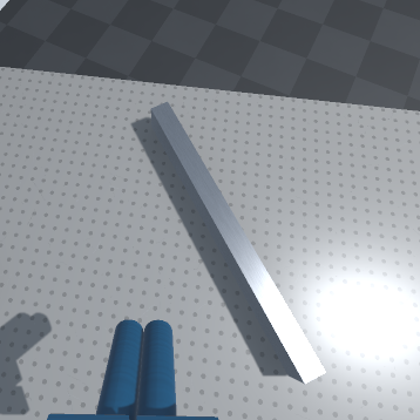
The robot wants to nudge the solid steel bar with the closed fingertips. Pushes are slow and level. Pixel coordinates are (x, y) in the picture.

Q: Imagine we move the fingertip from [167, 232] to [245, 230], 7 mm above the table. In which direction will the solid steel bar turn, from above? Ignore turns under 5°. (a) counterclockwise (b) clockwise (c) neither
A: c
